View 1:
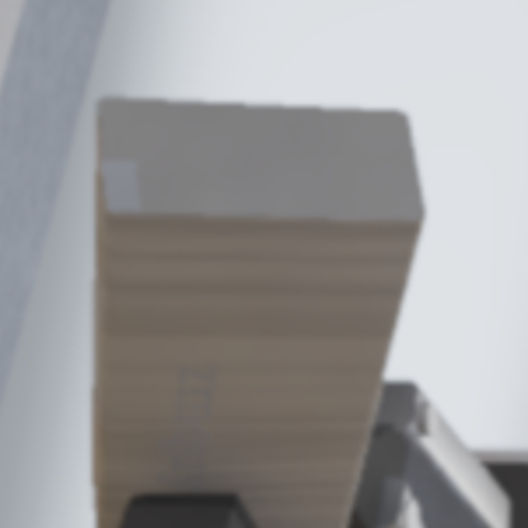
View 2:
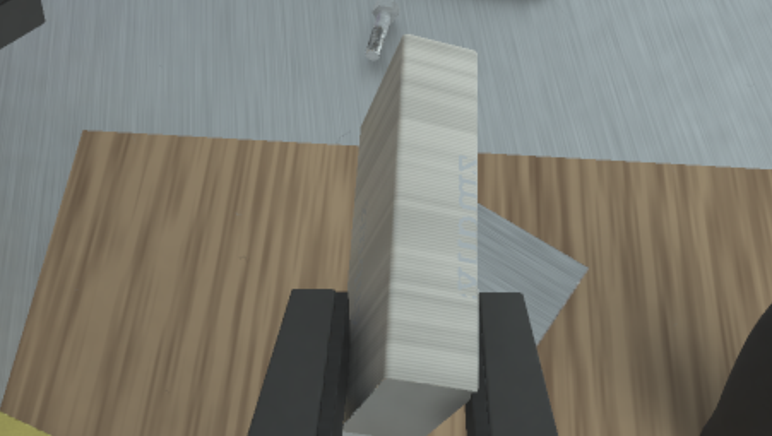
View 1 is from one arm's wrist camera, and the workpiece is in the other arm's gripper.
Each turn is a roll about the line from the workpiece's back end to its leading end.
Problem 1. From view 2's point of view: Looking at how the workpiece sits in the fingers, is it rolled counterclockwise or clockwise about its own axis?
Clockwise

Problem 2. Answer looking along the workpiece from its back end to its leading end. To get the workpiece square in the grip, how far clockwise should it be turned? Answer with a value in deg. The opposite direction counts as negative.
-18

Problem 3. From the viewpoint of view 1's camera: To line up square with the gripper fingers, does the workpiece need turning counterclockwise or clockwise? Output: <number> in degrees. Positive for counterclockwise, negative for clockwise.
-18

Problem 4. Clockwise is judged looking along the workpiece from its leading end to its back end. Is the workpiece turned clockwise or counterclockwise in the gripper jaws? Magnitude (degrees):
Counterclockwise, 18°
